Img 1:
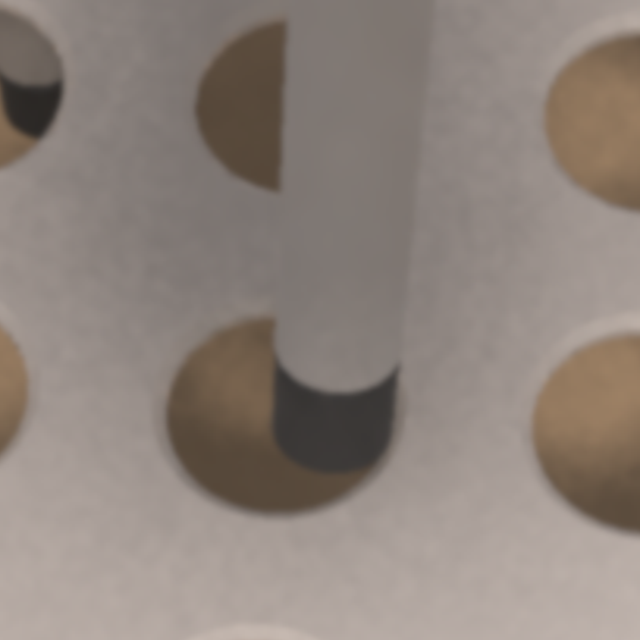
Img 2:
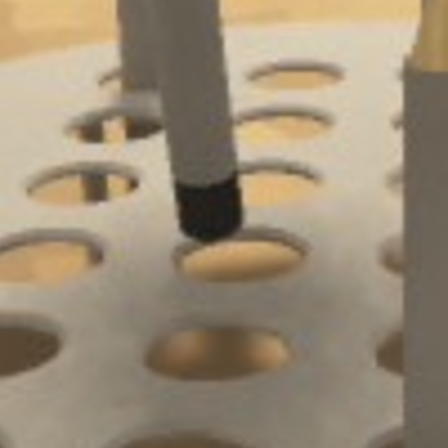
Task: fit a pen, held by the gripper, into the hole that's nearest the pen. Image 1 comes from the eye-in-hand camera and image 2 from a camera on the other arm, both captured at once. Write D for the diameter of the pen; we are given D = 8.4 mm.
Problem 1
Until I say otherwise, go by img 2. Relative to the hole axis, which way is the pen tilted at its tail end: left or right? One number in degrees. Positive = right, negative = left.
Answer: -4
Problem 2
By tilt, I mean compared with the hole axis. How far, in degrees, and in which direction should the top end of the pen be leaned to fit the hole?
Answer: 4° to the right
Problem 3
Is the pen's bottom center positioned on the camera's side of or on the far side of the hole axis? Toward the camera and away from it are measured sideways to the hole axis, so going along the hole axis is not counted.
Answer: far side
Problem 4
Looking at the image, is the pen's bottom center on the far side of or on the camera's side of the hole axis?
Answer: far side
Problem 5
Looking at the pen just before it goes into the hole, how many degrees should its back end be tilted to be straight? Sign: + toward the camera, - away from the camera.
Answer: -12°
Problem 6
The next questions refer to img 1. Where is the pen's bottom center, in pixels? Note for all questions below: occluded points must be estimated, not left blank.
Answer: (331, 436)
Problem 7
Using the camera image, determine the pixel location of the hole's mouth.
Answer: (278, 404)
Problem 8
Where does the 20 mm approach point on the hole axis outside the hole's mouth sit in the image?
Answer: (271, 247)
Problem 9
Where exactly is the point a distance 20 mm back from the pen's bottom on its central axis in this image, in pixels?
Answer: (346, 223)
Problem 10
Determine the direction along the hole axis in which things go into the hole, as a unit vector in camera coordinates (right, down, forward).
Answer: [0.01, 0.34, 0.94]
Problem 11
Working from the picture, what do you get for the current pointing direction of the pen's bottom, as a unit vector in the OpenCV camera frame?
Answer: [-0.04, 0.54, 0.84]
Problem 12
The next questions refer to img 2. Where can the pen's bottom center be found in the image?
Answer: (212, 227)
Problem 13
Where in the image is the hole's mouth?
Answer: (241, 253)
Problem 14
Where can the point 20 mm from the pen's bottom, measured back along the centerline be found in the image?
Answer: (194, 92)
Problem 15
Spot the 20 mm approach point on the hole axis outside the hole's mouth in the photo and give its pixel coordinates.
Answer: (234, 101)
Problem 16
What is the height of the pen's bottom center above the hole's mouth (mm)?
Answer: 2
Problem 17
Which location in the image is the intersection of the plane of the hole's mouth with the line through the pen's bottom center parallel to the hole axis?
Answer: (213, 242)
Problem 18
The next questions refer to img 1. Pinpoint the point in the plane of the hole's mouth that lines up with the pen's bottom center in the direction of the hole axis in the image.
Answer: (332, 450)
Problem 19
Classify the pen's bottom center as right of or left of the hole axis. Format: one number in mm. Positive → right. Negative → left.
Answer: 4
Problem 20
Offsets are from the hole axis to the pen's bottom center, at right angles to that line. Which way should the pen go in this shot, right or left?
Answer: It should go left.
